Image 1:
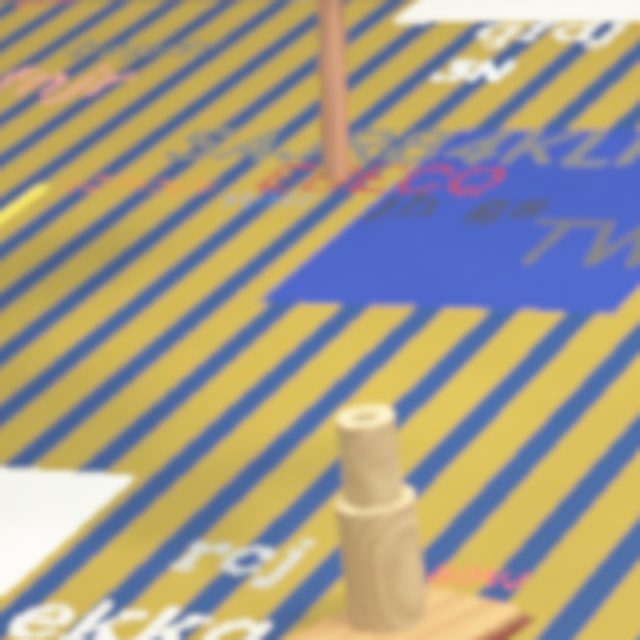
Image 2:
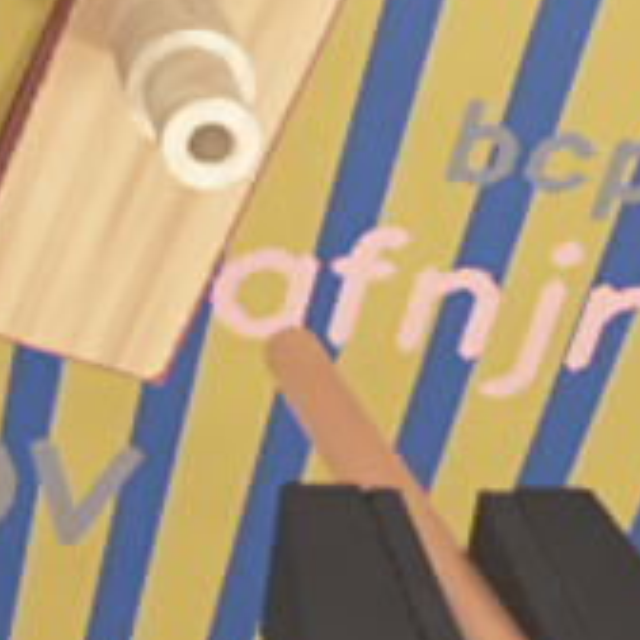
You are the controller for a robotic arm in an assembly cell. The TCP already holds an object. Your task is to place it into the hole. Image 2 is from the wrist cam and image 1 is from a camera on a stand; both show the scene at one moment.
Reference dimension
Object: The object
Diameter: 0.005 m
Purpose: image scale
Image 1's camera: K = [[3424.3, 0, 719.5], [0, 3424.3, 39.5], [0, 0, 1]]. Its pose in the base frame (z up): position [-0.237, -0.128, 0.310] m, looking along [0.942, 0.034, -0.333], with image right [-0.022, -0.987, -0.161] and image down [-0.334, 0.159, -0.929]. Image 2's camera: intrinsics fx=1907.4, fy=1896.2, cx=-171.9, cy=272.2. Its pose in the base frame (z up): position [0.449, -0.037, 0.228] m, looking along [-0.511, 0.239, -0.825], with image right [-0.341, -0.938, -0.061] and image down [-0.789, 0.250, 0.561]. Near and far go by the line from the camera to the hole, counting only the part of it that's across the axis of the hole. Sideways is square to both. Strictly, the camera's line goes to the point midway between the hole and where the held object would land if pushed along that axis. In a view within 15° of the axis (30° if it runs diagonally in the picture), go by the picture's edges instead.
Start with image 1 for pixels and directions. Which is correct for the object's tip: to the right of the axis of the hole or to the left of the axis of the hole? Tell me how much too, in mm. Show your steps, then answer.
Tip at (336, 180), hole at (364, 415)
Gap along the axis ≈ 45.4 mm
Pushed straight in, it lands at (364, 415)
Its miss has a component of 0.3 px to the right
Scale that way ≈ 5.44 px/mm
Offset = 0.3 / 5.44 = 0.1 mm
=> right, 0.1 mm

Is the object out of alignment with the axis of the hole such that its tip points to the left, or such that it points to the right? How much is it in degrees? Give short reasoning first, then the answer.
Tip at (336, 180)
30 mm back along its center line: (330, 16)
If it were straight, that would be at (316, 21)
The difference has a component of 14.7 px to the right
At about 5.58 px/mm, that's 14.7 / 5.58 = 2.6 mm
Its rear end leans asin(2.6 / 30) = 5° that way, so its tip points to the left
=> left, 5°

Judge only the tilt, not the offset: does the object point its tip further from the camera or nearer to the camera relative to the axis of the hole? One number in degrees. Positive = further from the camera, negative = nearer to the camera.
-10
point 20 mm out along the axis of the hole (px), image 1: (352, 313)
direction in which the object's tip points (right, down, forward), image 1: [0.03, 1.00, 0.06]
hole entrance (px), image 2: (211, 146)
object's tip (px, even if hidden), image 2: (290, 351)
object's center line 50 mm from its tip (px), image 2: (453, 604)
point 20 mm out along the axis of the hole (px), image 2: (241, 226)
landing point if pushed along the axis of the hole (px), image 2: (211, 145)
